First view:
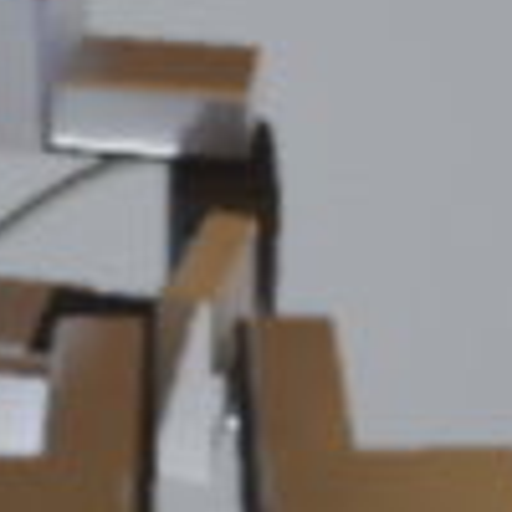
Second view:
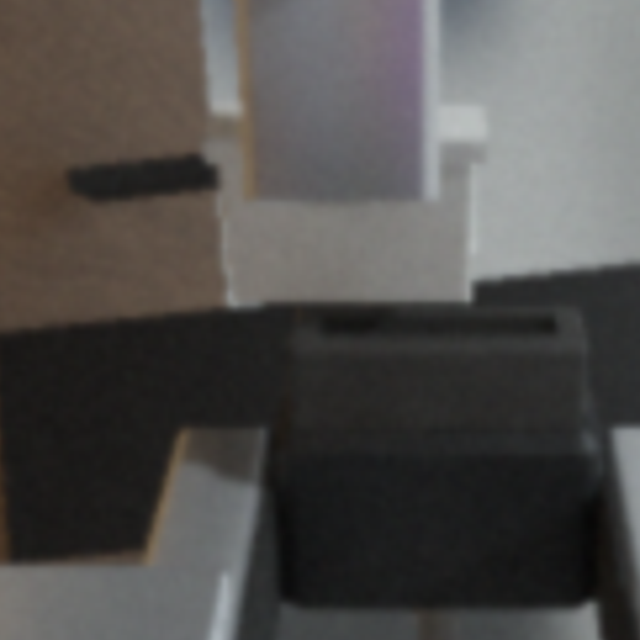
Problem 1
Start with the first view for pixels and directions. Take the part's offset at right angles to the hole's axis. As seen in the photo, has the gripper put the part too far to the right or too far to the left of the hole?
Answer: It has put it too far to the right.
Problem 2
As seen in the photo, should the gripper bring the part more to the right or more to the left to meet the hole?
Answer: It should bring it more to the left.
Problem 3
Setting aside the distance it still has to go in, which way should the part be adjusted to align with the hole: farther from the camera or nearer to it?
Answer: Farther
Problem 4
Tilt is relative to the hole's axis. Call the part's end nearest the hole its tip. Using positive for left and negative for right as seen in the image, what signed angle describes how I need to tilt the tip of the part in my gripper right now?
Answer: 18°
